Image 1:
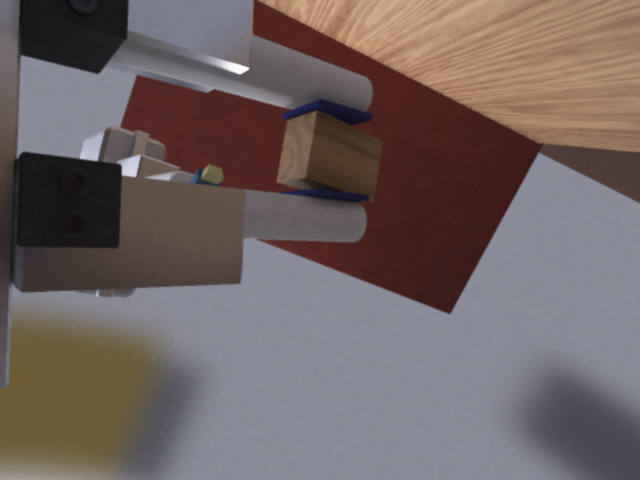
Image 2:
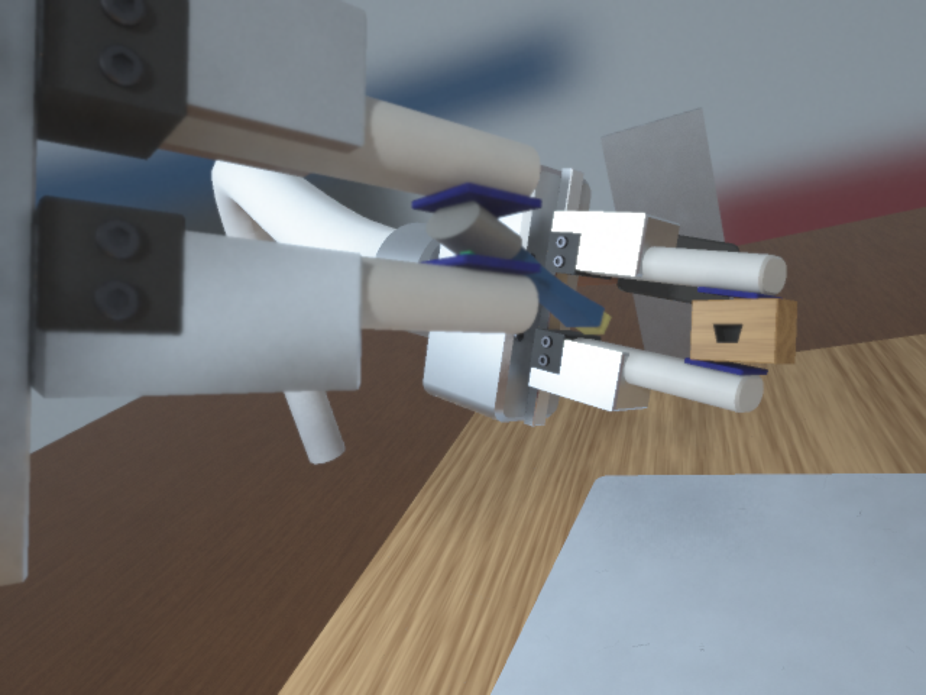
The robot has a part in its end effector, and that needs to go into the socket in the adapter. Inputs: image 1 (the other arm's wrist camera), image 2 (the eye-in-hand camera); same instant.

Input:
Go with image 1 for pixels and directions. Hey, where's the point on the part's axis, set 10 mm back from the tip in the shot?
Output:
(205,180)

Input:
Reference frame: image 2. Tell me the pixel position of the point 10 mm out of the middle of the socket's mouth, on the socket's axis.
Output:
(713,332)

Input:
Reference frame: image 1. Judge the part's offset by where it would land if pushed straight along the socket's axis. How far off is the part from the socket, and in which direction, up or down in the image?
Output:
3.0 mm up

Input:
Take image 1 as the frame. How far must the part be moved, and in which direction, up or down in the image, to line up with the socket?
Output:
3.0 mm down

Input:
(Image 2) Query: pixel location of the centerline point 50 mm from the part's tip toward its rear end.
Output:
(476,237)

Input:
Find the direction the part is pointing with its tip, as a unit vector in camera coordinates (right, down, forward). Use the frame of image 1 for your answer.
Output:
[0.62, -0.32, -0.71]

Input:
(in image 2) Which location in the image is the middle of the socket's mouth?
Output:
(727,333)

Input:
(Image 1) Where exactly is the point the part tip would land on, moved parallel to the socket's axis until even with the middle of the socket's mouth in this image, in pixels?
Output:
(298,153)

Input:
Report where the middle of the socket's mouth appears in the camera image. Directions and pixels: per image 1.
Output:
(313,159)

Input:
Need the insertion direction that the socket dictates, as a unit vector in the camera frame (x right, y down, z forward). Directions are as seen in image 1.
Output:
[0.62, 0.03, -0.78]

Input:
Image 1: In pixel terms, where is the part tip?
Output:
(215,171)

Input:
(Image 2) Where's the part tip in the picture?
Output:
(596,326)

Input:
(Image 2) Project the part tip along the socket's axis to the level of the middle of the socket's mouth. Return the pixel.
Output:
(708,333)

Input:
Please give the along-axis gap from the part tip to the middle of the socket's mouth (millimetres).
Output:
63.4 mm

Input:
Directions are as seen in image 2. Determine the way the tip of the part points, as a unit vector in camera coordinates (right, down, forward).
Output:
[0.67, 0.37, 0.64]

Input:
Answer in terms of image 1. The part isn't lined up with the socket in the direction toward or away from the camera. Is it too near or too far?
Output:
Too near

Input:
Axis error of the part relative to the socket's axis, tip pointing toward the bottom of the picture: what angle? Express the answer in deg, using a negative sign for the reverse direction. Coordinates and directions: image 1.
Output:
-19

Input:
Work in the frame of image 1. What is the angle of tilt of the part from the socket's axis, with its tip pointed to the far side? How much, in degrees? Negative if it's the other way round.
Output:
8

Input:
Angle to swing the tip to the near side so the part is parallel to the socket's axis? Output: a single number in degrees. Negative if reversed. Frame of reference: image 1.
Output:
8

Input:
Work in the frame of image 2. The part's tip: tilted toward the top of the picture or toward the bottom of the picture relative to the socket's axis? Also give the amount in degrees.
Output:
down, 21°

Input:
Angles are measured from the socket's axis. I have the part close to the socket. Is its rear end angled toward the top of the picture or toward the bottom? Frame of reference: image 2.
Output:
Top
